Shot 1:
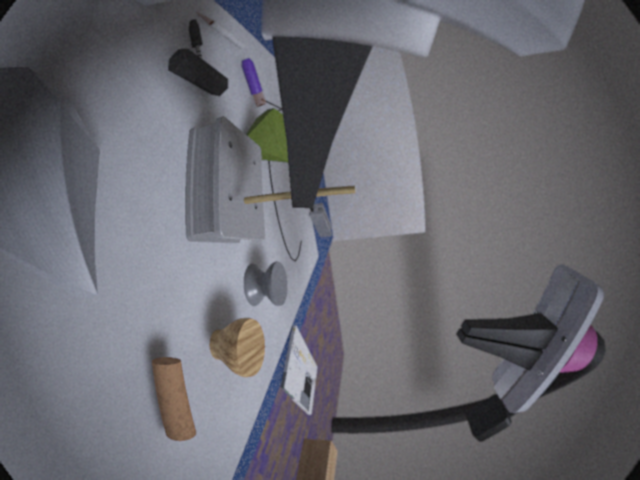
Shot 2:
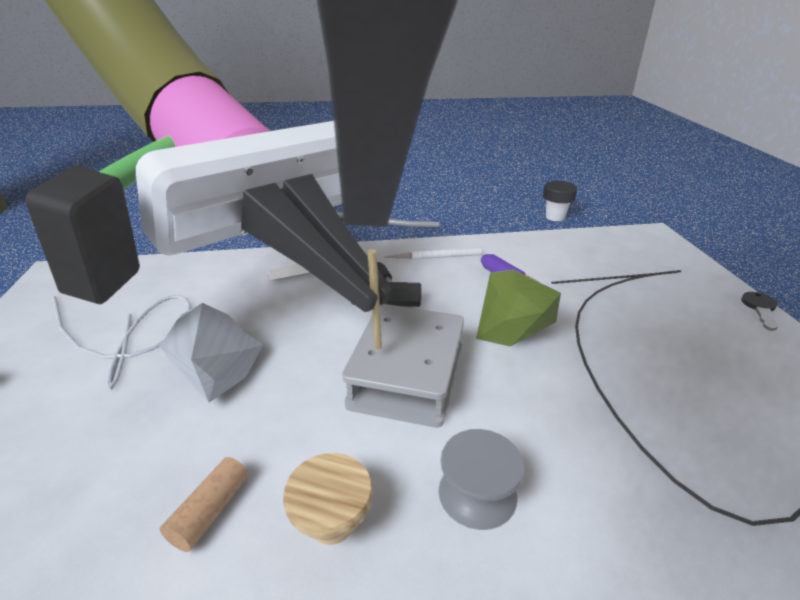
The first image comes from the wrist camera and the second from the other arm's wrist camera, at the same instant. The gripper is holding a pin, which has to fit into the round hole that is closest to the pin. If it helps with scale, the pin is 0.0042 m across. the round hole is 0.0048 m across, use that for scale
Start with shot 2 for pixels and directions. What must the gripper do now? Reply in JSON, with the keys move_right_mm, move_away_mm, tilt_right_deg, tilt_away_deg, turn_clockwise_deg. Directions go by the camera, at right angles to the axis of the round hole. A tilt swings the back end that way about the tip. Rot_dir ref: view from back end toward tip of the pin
{"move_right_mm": -3.7, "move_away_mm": 3.9, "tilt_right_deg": 2, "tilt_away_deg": 3, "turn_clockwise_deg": 0}
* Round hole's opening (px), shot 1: (230, 196)
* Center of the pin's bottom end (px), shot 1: (245, 200)
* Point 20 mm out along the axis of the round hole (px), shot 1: (261, 190)
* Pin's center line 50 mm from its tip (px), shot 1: (332, 191)
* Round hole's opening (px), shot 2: (371, 352)
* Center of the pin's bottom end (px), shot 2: (378, 346)
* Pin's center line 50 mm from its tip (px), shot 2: (373, 271)
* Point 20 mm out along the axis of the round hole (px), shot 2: (370, 324)
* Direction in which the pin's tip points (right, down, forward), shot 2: [0.02, 0.81, 0.59]
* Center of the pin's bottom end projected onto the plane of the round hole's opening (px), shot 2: (378, 356)
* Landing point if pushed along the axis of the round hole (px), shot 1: (234, 202)
